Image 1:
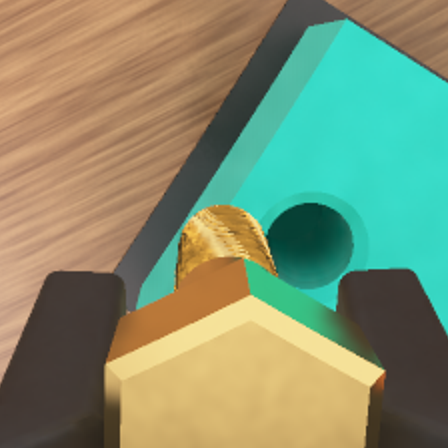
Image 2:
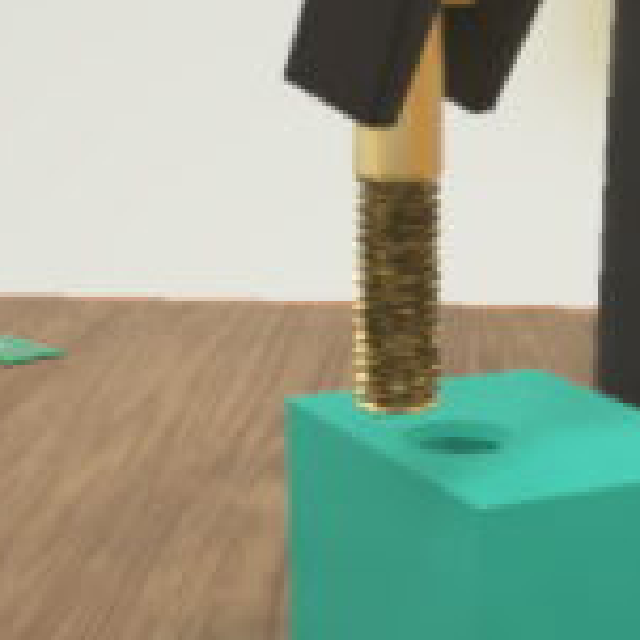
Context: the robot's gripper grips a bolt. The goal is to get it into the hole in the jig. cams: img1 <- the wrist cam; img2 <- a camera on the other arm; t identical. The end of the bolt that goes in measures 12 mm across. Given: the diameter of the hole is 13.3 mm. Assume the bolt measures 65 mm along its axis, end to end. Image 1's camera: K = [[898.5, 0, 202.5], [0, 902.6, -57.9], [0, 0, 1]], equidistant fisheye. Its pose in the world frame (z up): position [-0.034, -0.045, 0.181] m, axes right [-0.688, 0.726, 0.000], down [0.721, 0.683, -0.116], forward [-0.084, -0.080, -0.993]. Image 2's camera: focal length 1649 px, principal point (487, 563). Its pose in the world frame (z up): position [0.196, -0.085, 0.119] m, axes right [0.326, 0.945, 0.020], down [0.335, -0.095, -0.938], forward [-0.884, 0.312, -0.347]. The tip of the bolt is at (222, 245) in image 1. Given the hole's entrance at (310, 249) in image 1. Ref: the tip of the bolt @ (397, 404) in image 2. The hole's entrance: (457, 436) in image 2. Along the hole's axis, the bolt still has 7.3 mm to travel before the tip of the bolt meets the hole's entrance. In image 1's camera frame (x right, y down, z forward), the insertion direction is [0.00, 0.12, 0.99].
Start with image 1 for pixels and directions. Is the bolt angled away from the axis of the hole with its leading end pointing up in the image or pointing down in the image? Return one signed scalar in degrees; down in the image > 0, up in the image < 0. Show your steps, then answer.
Leading end at (222, 245)
50 mm back along its center line: (235, 373)
If it were straight, that would be at (235, 373)
The difference has a component of 0.0 px up in the image
At about 11.05 px/mm, that's 0.0 / 11.05 = 0.0 mm
Its back end leans asin(0.0 / 50) = 0° that way
Answer: 0
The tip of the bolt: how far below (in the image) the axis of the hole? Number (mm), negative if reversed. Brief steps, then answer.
Leading end at (222, 245), hole at (310, 249)
Gap along the axis ≈ 7.3 mm
Pushed straight in, it lands at (221, 234)
Its miss has a component of 16.7 px up in the image
Scale that way ≈ 6.68 px/mm
Offset = 16.7 / 6.68 = 2.5 mm
Answer: -2.5
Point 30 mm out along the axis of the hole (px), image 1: (341, 306)
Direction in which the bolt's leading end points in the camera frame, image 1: [0.00, 0.12, 0.99]
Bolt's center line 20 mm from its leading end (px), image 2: (397, 259)
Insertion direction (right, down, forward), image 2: [-0.02, 0.94, 0.35]
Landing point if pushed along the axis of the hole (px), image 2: (397, 455)
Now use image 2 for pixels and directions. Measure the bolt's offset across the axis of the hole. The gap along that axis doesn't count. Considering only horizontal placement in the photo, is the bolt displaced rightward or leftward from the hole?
It's displaced leftward.
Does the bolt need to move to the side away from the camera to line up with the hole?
Yes
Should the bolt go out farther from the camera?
Yes
